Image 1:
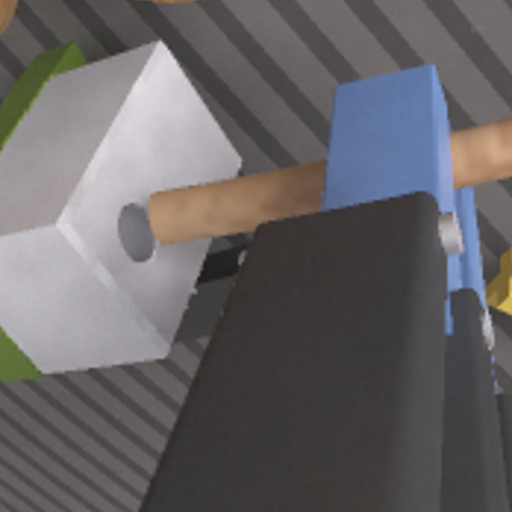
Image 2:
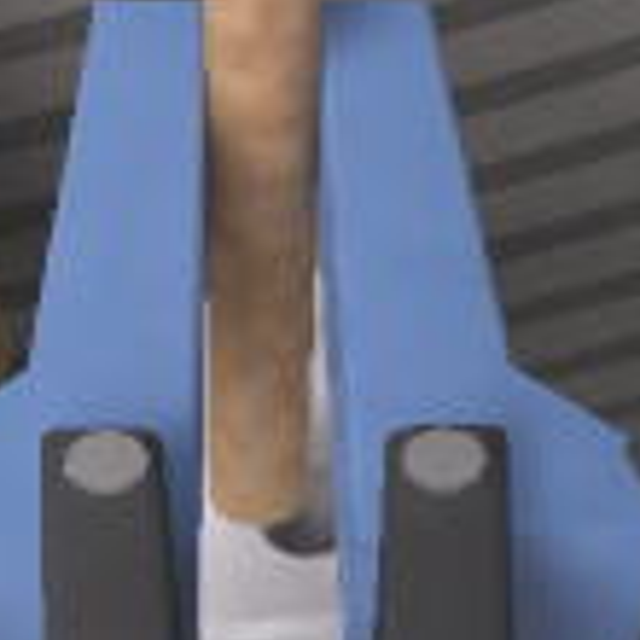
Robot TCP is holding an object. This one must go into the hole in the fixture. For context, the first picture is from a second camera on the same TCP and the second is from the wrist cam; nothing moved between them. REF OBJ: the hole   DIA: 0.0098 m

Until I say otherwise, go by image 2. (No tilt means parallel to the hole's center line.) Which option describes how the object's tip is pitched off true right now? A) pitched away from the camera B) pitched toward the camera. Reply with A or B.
B

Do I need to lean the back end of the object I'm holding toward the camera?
Yes.

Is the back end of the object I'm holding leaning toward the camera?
No.

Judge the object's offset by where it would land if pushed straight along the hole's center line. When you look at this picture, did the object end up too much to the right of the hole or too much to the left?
left

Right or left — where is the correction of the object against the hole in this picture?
Right

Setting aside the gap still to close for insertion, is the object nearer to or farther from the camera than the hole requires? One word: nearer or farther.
nearer

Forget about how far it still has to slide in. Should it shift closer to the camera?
No

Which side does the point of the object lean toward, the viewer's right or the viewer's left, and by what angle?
The viewer's left, 11.7°
